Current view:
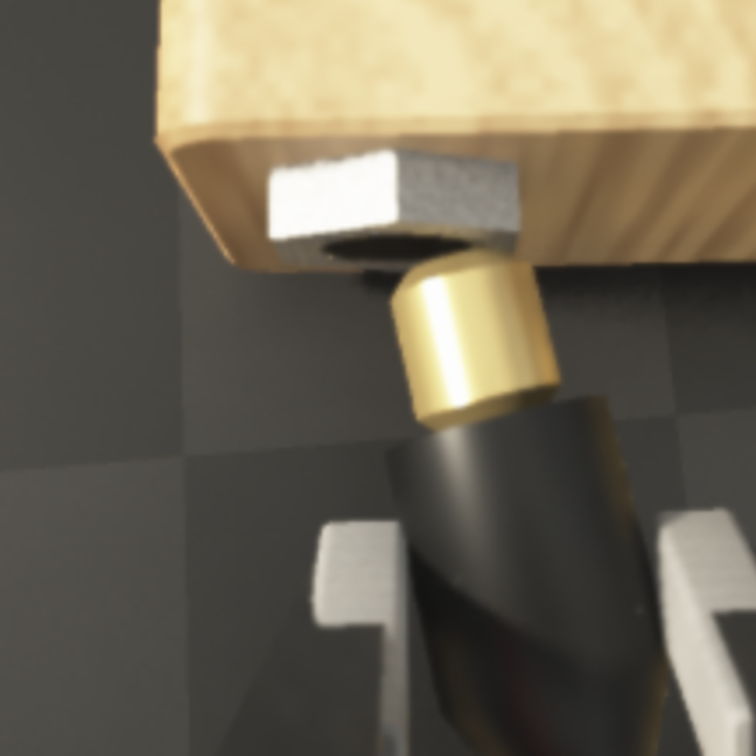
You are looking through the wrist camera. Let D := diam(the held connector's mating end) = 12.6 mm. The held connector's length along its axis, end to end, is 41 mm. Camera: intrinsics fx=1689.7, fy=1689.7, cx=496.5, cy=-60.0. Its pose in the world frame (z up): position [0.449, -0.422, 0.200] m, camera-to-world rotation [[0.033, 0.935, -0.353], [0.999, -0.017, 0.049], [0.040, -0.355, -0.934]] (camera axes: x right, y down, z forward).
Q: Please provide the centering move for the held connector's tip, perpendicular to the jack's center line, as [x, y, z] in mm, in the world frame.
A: [0.0, -5.1, 1.8]
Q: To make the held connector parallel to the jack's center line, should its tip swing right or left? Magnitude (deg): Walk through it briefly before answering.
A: Tip at (456, 262)
30 mm back along its center line: (543, 623)
If it were straight, that would be at (465, 635)
The difference has a component of 77.9 px right
At about 12.37 px/mm, that's 77.9 / 12.37 = 6.3 mm
Its rear end leans asin(6.3 / 30) = 12° that way, so its tip points left
Final answer: 12 degrees right
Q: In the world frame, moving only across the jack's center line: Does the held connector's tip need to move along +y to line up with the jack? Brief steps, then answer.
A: Move right ≈ -5.1 mm, along [0.00, 1.00, 0.00]
Move farther from the camera ≈ -1.8 mm, along [0.00, 0.00, -1.00]
y: -5.1 × 1.0 + -1.8 × 0.0 = -5.1 mm
Final answer: No
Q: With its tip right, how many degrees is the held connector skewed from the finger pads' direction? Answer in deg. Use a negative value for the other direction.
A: -12
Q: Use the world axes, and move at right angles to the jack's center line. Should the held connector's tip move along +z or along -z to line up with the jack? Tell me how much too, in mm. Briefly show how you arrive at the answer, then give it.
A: Move right ≈ -5.1 mm, along [0.00, 1.00, 0.00]
Move farther from the camera ≈ -1.8 mm, along [0.00, 0.00, -1.00]
z: -5.1 × 0.0 + -1.8 × -1.0 = 1.8 mm
Final answer: 1.8 mm +z
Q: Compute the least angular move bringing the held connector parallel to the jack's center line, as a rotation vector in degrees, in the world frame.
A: [0, 0, -12]
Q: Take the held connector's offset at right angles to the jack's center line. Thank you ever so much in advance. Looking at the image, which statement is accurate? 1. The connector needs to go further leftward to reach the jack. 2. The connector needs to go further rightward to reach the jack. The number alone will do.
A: 1
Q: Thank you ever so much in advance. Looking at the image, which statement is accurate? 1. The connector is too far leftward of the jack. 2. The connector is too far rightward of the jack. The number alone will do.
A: 2
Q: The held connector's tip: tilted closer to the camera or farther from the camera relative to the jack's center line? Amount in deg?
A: 1 degree closer
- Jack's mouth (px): (397, 247)
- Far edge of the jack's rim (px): (398, 261)
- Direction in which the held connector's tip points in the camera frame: [-0.24, -0.91, 0.33]
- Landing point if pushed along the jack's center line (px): (456, 250)
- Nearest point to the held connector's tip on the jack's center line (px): (397, 260)
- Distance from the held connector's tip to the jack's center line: 5.4 mm
